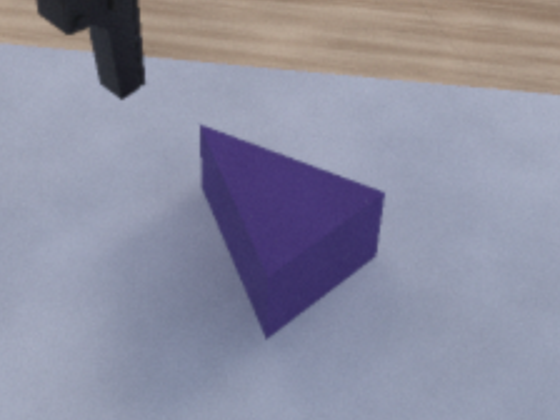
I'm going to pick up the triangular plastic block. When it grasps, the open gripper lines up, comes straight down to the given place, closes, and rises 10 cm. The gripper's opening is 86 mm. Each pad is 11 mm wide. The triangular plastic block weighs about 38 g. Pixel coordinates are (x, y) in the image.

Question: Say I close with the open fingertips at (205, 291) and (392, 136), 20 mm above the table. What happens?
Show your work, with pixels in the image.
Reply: Way in: clear.
The fingers overlap it by 11 mm from their tips.
Width at the pads: 36 mm
Once gripped, the pads press on it about 20° from head-on.
Weight: about 38 g
Center of mass: (281, 227), 3 mm horizontally from the middle of where it's gripped
The pads can hold that.
Answer: It's held firmly, and lifts cleanly.
